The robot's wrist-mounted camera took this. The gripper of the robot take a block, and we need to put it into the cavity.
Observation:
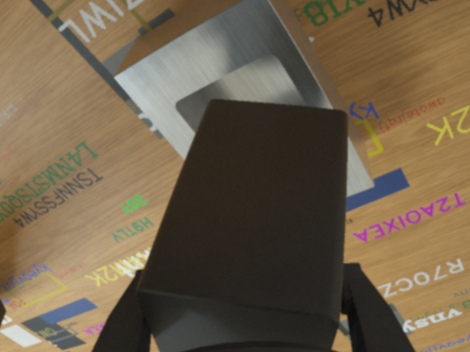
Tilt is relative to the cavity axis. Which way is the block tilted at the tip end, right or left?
Right

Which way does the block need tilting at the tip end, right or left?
Left

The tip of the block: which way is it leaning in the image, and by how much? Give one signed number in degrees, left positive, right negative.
-6°

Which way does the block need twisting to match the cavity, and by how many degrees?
Counterclockwise, 30°

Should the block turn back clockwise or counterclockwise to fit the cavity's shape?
counterclockwise

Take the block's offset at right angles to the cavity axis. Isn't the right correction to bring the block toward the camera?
No

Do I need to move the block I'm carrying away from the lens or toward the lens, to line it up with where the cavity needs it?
I need to move it away from the lens.

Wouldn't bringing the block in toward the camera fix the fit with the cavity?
No

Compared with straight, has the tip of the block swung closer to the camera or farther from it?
closer

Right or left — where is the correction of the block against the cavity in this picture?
Left

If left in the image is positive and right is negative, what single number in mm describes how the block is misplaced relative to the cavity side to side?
-11.9 mm

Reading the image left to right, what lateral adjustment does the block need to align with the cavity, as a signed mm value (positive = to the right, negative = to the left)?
-11.9 mm
